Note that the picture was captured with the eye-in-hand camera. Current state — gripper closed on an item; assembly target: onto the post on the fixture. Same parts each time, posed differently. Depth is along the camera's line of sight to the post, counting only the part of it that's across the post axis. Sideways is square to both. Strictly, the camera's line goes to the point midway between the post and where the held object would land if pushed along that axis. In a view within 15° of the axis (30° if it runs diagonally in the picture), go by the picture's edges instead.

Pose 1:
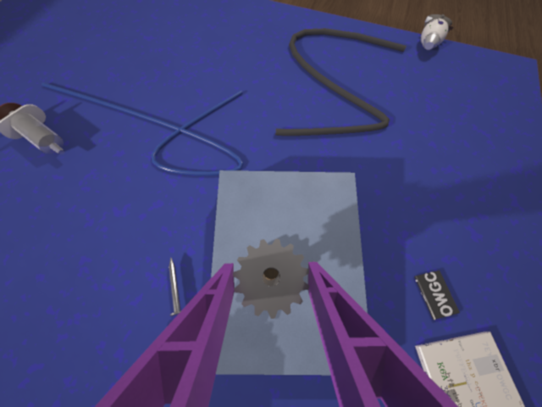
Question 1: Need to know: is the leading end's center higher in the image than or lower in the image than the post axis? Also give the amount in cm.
lower, 0.36 cm

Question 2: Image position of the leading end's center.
(271, 277)

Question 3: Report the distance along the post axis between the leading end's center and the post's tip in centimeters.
Unclear when looking along the axis: about 0.00 to 1.40 cm. A side view would help.

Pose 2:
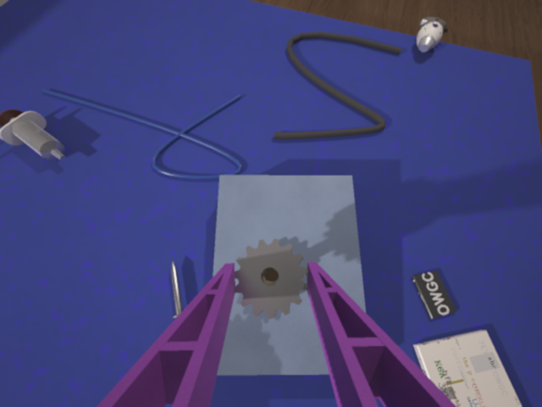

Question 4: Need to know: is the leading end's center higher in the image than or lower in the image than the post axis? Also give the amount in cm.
lower, 0.23 cm

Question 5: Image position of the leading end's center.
(271, 277)

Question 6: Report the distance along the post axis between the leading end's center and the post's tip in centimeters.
Unclear when looking along the axis: about 0.30 to 1.90 cm. A side view would help.

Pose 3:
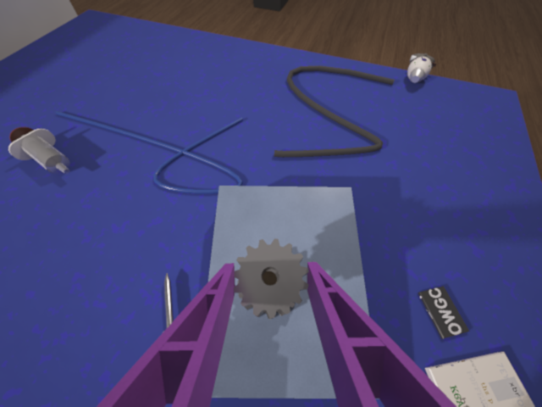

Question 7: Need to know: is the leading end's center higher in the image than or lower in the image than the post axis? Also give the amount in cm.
higher, 0.03 cm

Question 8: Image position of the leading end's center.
(271, 277)

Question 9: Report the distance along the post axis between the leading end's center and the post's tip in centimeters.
Unclear when looking along the axis: about 0.00 to 1.10 cm. A side view would help.

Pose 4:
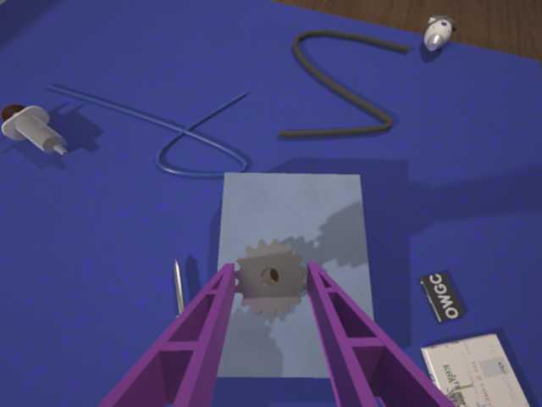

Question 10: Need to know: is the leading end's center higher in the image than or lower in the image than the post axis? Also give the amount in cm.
lower, 0.20 cm

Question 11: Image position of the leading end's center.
(271, 277)

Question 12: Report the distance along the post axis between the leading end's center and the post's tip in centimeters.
Unclear when looking along the axis: about 0.00 to 1.50 cm. A side view would help.

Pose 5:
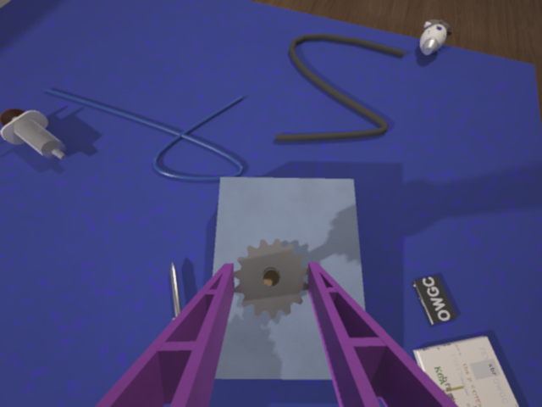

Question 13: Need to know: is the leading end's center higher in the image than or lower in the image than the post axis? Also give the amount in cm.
0.00 cm

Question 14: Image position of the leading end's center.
(271, 277)

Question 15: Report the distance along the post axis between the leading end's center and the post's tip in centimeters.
Unclear when looking along the axis: about 0.20 to 1.80 cm. A side view would help.

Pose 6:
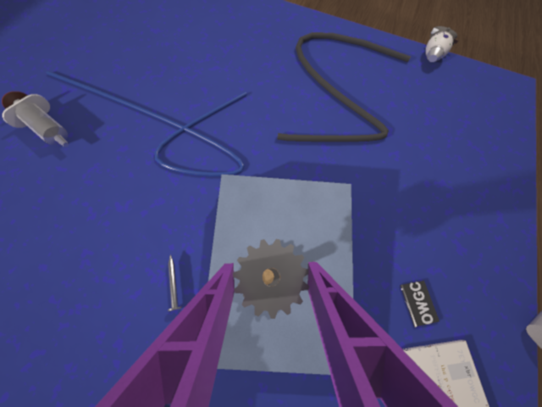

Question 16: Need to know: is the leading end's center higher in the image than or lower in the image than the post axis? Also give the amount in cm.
0.00 cm

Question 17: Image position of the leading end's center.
(270, 276)

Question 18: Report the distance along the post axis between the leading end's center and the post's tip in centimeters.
Unclear when looking along the axis: about 0.90 to 2.60 cm. A side view would help.

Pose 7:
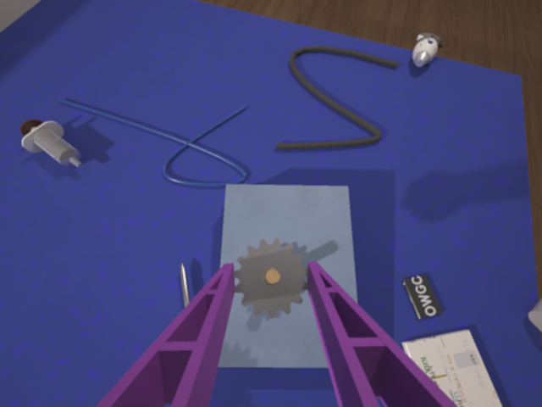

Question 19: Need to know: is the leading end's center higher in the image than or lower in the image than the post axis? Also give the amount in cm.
lower, 0.17 cm

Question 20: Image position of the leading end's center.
(271, 277)

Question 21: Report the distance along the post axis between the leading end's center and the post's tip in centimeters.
Unclear when looking along the axis: about 2.00 to 3.80 cm. A side view would help.

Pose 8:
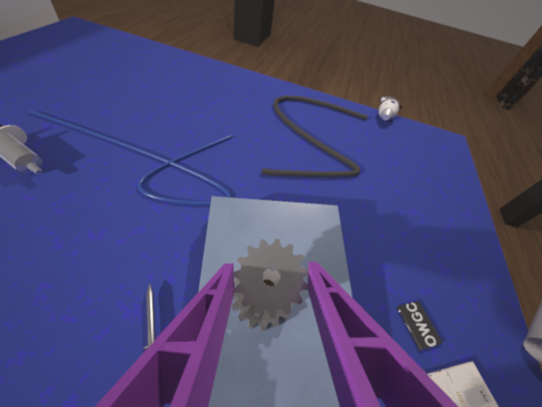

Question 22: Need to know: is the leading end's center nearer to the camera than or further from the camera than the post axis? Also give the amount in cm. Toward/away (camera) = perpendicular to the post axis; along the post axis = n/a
further, 0.44 cm

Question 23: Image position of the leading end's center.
(271, 277)

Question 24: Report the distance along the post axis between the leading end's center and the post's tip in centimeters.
Unclear when looking along the axis: about 0.00 to 1.50 cm. A side view would help.
